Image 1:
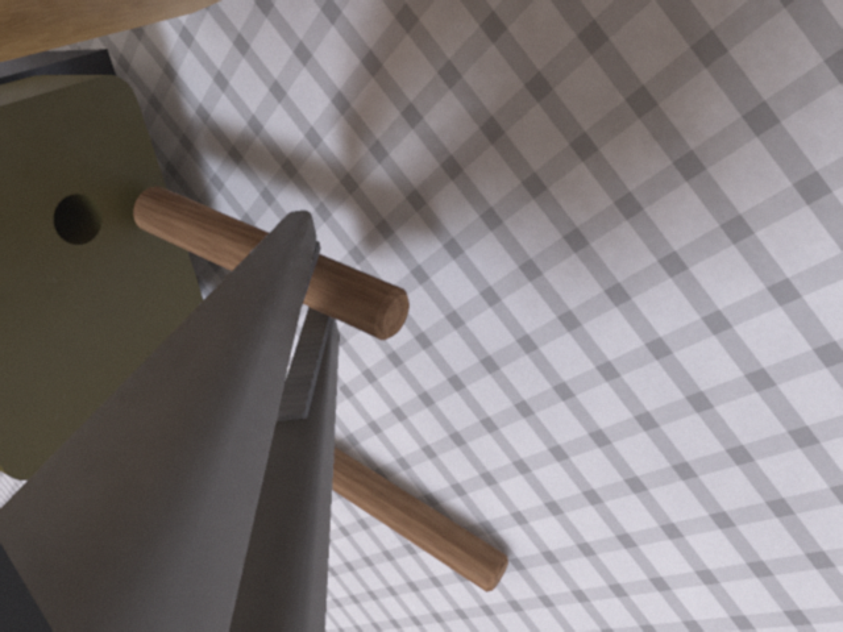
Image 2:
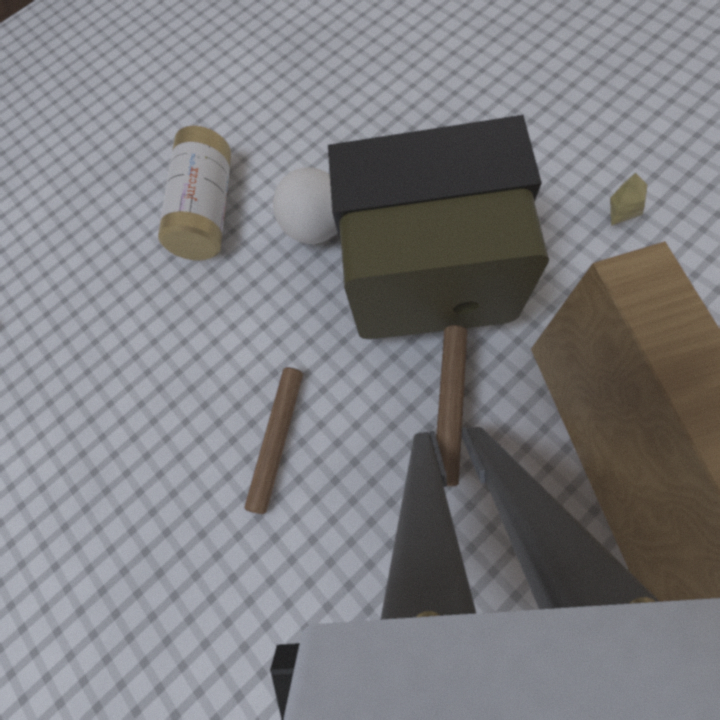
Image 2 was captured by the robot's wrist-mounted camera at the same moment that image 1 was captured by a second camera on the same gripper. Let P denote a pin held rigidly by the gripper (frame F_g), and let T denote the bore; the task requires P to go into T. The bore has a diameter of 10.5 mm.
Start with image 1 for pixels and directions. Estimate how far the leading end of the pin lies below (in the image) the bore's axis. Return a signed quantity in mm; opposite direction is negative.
-5.1

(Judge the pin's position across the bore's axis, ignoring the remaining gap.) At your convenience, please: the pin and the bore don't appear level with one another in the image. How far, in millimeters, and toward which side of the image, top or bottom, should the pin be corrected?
Toward the bottom, 5.1 mm

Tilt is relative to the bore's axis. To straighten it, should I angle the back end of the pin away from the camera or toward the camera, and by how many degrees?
Toward the camera, 6.0 degrees

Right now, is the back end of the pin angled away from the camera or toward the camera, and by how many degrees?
Away from the camera, 6.0 degrees

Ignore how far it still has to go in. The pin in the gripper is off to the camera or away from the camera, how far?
Away from the camera, 14.4 mm.

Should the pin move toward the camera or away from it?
toward
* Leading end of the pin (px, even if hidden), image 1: (150, 207)
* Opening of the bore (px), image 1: (78, 219)
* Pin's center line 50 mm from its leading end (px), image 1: (325, 284)
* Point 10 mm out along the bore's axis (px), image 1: (106, 224)
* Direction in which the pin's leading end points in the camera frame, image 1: [-0.82, -0.36, 0.44]
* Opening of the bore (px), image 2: (466, 307)
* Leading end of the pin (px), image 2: (455, 328)
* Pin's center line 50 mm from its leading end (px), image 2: (448, 442)
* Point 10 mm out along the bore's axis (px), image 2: (470, 330)
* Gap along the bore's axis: 2.6 mm
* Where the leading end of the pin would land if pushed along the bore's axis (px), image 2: (454, 323)
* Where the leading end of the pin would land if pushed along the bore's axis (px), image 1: (143, 206)

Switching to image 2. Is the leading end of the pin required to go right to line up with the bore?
Yes

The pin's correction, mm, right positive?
5.6 mm
